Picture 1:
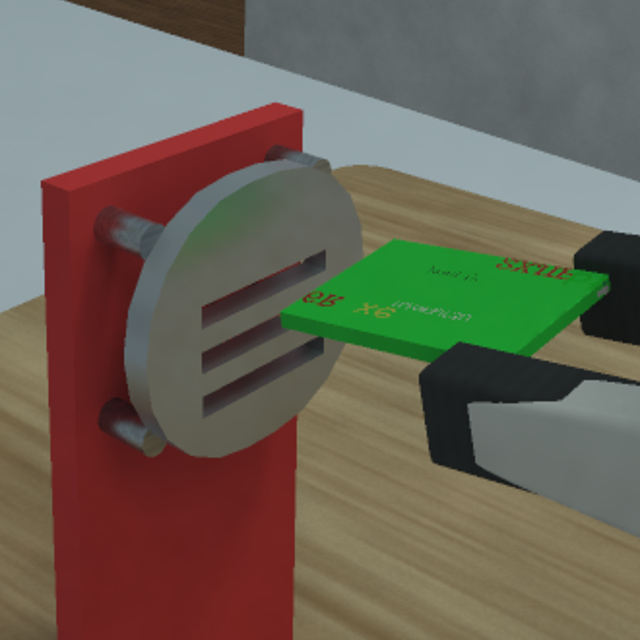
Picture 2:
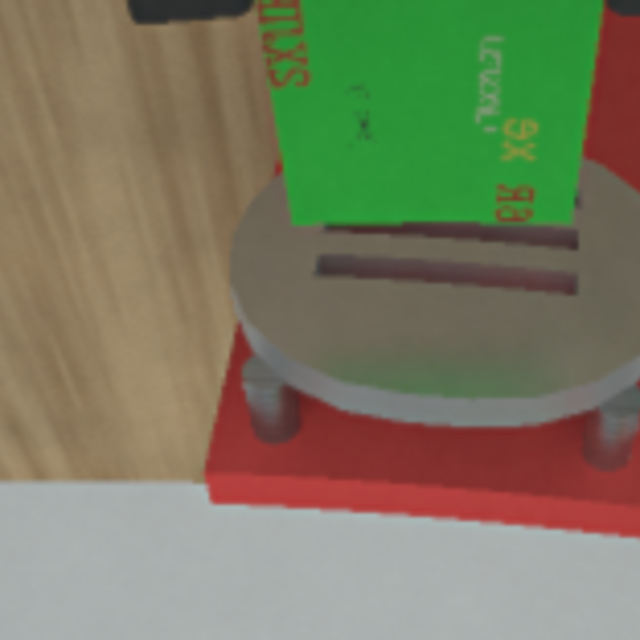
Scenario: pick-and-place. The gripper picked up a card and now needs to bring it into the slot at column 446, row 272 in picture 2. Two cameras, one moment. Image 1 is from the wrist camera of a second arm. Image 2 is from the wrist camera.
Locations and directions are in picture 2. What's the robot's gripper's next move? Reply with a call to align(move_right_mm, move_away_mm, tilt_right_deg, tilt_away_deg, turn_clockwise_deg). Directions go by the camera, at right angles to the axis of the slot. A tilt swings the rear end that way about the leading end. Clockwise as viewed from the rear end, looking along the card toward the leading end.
align(1.5, 4.2, 1, 9, 5)
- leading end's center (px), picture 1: (339, 280)
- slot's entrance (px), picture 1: (266, 287)
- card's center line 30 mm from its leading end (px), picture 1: (543, 322)
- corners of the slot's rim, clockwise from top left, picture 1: (202, 306), (326, 249), (325, 270), (202, 329)
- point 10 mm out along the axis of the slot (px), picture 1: (324, 310)
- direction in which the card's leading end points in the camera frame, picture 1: [-0.72, -0.05, 0.70]
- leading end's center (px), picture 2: (431, 214)
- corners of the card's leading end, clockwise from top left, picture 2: (293, 209), (569, 208), (570, 226), (292, 226)
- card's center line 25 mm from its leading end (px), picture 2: (429, 7)
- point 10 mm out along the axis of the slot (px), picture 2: (448, 196)
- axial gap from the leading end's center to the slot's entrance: 11.4 mm
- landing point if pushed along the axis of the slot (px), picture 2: (430, 301)
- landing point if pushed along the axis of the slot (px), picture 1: (273, 255)

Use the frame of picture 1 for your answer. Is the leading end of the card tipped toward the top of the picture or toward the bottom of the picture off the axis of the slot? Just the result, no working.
down

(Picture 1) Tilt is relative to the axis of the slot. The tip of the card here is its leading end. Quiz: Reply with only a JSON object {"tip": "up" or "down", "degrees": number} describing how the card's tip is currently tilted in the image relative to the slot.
{"tip": "down", "degrees": 7}
